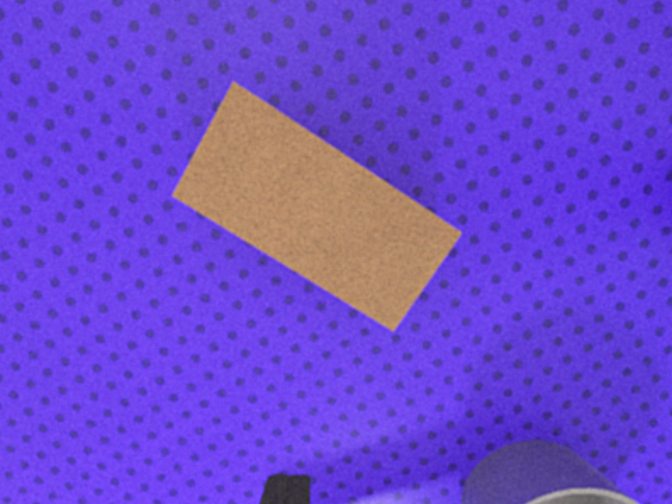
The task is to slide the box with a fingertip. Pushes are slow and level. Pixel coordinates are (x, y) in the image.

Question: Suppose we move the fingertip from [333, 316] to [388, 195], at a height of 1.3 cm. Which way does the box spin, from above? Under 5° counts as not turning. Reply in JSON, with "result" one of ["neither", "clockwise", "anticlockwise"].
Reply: {"result": "anticlockwise"}
